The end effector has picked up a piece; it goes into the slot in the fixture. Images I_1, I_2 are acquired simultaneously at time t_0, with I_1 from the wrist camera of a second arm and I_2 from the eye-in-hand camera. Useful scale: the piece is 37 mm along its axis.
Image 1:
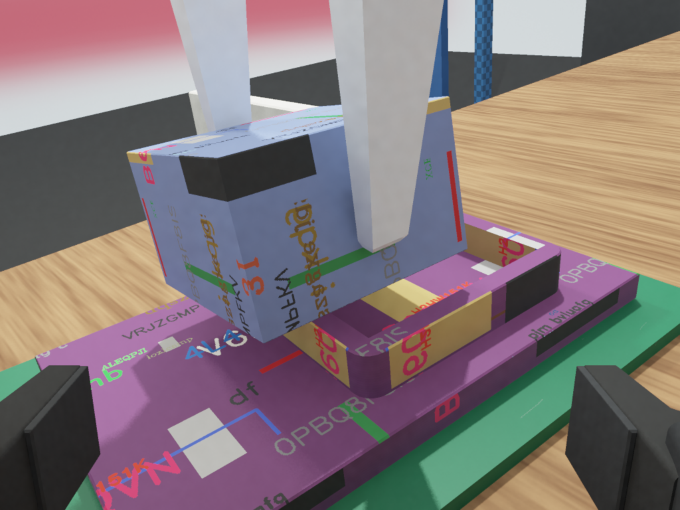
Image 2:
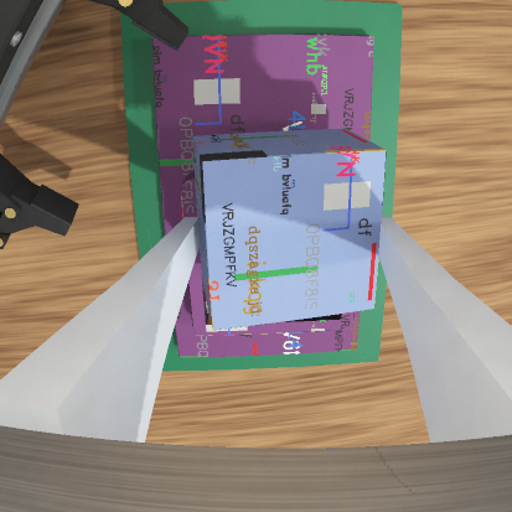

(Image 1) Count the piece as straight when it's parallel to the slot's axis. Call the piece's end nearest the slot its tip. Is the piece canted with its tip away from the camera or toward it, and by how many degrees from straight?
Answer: Tip toward the camera, 8°
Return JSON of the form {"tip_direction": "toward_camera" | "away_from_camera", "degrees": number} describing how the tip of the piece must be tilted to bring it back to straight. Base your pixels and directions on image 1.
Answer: {"tip_direction": "away_from_camera", "degrees": 8}
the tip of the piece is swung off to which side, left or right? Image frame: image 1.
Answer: right
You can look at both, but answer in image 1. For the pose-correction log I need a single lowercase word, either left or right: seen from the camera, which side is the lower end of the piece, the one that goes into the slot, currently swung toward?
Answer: right
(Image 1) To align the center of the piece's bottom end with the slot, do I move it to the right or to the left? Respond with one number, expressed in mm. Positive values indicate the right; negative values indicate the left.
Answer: 21
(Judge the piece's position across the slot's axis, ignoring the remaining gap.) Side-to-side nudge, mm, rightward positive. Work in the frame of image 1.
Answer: 21 mm
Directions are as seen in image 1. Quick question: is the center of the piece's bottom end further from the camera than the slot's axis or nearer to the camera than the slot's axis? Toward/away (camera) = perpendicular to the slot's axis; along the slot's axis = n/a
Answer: nearer
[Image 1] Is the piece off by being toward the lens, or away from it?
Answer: Toward the lens, 15 mm.
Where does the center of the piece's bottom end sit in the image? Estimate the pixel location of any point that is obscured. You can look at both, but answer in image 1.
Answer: (308, 268)
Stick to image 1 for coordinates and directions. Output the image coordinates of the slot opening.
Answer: (383, 252)
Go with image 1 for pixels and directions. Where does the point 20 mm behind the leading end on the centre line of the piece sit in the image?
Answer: (292, 194)
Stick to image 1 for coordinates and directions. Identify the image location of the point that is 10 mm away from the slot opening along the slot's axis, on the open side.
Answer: (381, 220)
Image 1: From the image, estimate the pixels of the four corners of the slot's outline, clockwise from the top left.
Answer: (242, 254), (393, 197), (537, 249), (368, 338)
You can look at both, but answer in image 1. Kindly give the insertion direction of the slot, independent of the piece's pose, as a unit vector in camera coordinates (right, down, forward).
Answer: [0.09, 0.89, 0.45]
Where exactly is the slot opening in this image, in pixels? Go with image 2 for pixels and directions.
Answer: (273, 260)
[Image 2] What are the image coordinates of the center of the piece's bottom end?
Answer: (272, 205)
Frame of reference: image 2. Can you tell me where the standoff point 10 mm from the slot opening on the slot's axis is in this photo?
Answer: (274, 271)
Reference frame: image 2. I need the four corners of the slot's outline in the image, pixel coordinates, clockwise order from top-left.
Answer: (195, 193), (348, 189), (341, 319), (205, 325)
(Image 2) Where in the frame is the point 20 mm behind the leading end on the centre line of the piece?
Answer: (284, 223)
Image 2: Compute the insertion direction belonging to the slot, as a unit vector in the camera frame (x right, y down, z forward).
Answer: [-0.08, -0.37, 0.93]
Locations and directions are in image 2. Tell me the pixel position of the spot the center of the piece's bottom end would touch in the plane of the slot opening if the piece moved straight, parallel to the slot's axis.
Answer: (271, 201)
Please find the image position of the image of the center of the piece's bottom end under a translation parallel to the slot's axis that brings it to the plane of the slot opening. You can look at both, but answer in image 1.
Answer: (310, 285)
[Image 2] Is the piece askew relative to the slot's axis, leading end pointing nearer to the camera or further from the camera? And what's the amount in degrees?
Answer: 2° nearer
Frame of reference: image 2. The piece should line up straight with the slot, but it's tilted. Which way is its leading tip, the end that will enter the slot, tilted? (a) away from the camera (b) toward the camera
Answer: b
